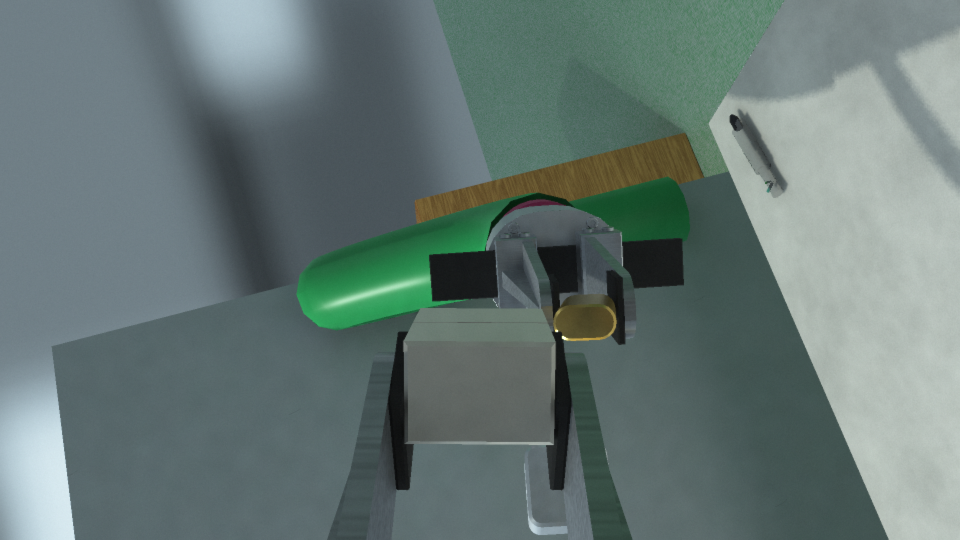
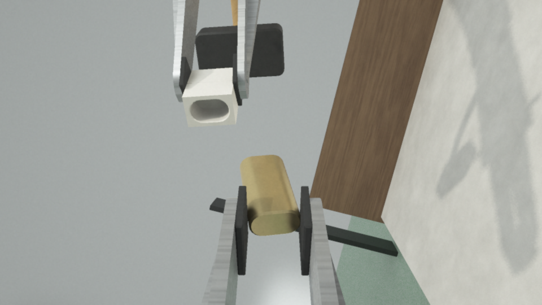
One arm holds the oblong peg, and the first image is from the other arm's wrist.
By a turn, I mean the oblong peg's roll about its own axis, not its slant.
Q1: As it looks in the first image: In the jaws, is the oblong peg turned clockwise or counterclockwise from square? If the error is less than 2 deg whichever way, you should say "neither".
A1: neither

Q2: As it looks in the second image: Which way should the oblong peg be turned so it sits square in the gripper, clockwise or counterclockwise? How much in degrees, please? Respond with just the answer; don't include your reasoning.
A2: 0.3 deg clockwise

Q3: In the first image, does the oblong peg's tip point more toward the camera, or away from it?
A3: toward

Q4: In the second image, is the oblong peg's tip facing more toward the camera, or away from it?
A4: away
